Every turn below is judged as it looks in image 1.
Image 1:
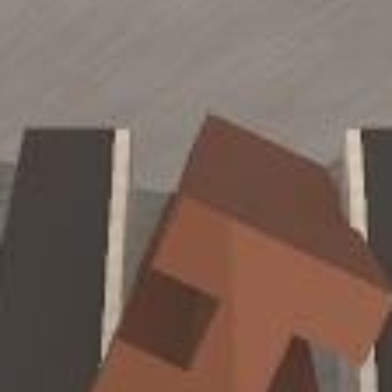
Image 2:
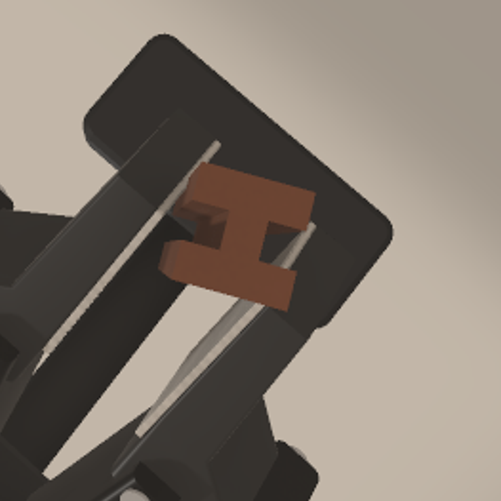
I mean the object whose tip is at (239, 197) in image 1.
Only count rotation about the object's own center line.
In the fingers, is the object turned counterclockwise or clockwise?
clockwise
